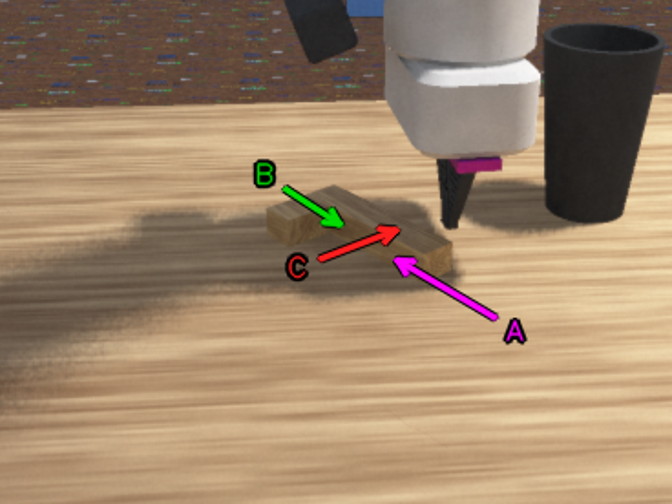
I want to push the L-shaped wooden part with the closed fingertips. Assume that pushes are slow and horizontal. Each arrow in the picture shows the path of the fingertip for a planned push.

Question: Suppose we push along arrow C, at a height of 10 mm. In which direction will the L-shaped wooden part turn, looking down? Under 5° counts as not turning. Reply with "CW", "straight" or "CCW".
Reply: CCW

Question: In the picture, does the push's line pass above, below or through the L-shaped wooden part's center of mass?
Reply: Below it

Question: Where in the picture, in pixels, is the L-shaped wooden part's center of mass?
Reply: (357, 227)

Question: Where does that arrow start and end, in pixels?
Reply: From (320, 258) to (395, 230)
